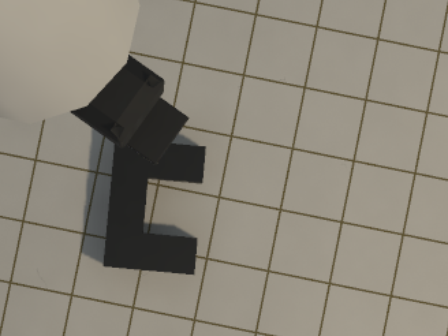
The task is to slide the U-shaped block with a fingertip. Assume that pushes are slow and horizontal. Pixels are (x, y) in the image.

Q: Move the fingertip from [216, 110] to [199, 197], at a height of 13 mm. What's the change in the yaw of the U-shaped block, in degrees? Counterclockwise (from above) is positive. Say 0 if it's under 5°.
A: -22
